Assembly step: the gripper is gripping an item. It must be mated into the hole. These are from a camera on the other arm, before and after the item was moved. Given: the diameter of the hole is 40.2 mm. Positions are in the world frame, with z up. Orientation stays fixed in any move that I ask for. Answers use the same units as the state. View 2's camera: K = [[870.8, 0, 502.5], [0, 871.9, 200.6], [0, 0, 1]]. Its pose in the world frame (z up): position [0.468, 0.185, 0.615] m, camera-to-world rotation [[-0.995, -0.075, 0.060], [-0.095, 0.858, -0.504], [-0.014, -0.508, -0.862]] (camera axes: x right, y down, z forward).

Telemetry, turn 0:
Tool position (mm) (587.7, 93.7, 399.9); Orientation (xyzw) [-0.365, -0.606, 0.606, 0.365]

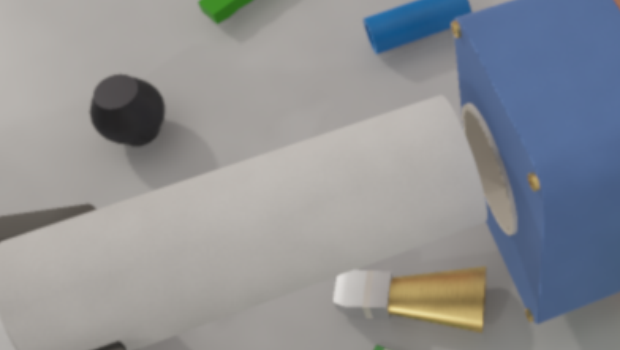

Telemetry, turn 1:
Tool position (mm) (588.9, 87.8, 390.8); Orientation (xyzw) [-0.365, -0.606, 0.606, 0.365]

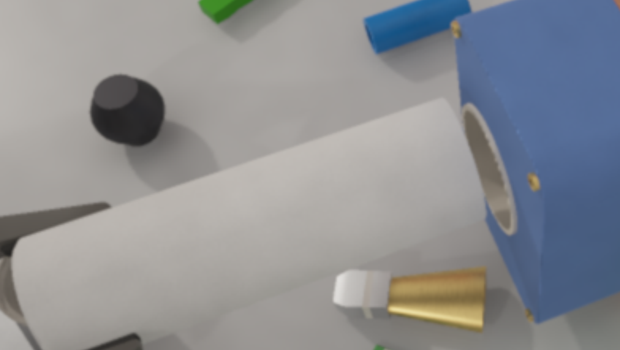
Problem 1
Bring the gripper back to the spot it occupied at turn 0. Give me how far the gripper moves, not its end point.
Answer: (-1.2, 5.9, 9.1)
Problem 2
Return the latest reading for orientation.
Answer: [-0.365, -0.606, 0.606, 0.365]
